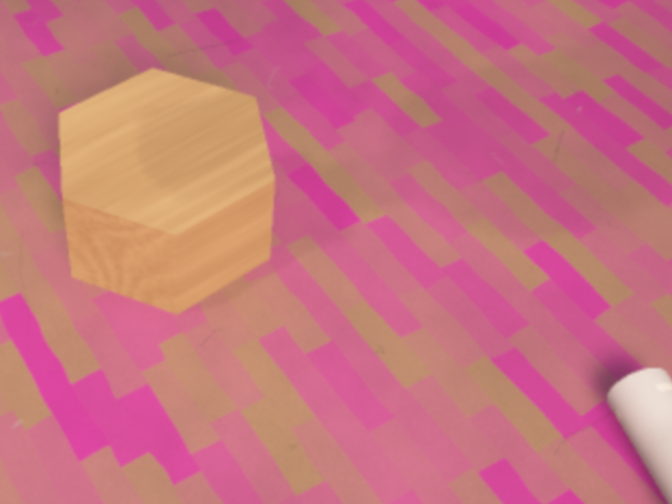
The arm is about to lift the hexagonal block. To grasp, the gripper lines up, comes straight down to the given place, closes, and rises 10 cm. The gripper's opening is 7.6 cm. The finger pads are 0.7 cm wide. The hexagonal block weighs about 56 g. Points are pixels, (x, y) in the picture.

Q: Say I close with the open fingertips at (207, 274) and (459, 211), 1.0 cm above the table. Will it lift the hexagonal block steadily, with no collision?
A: No
